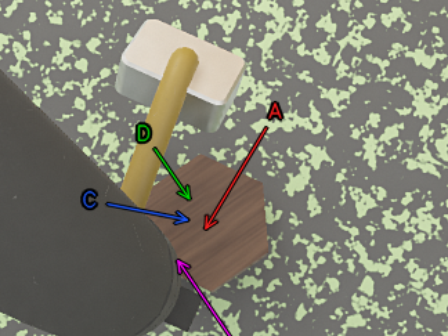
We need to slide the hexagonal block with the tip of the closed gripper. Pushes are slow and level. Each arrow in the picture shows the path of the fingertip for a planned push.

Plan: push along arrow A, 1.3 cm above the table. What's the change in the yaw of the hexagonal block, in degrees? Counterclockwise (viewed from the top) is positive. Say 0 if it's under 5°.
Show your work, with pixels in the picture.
The push goes from (266, 127) to (205, 228).
In the picture, it goes mostly down.
The center of mass is at (206, 224).
The push's line passes through the center of mass.
Pushing down, through the center of mass, slides it with almost no turn.
Answer: 0
